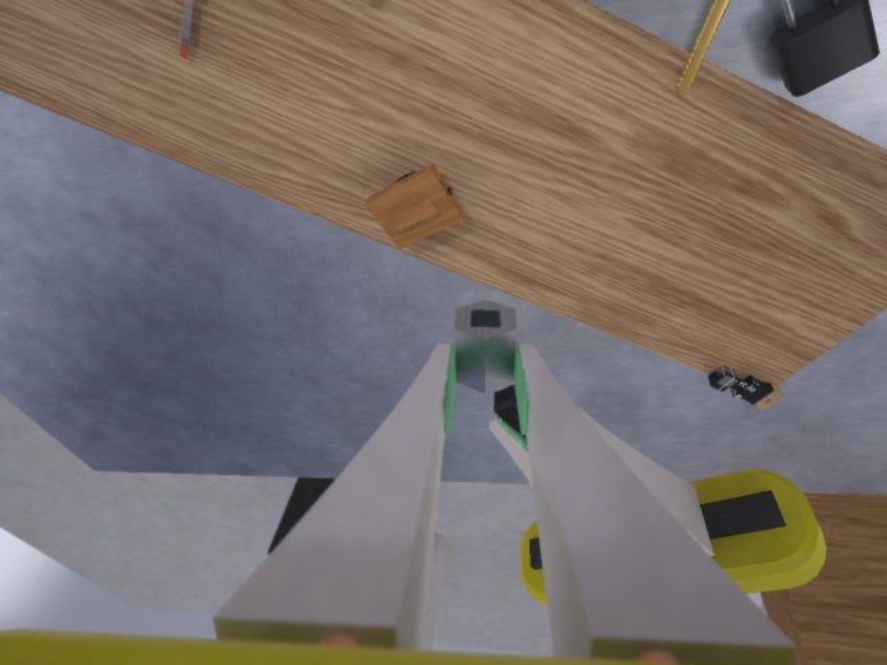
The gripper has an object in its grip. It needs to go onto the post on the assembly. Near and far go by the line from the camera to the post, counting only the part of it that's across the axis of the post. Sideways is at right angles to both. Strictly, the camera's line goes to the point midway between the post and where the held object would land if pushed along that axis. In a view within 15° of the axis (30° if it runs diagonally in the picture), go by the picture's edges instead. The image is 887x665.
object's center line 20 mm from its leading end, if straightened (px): [449, 339]
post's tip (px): [501, 395]
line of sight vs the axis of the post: 49°
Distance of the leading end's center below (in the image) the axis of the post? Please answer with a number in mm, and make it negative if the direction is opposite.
-2.2
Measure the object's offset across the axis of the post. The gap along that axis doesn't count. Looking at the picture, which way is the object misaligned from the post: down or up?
Up
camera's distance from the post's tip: 19.0 cm
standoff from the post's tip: 12.7 mm
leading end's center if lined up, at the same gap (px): [481, 377]
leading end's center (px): [484, 371]
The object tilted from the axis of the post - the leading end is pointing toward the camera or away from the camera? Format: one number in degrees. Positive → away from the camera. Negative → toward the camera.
15
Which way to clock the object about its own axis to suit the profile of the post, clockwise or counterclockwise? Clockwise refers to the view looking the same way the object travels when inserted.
clockwise
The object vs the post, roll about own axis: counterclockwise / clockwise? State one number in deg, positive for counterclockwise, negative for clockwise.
4
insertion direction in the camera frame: [0.63, 0.58, 0.52]
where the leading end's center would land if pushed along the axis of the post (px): [505, 390]
